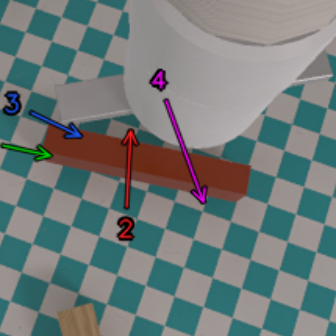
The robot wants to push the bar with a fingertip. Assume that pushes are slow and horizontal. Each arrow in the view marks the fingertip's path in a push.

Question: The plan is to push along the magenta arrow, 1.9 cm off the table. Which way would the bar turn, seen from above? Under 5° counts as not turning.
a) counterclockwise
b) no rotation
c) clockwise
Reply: c
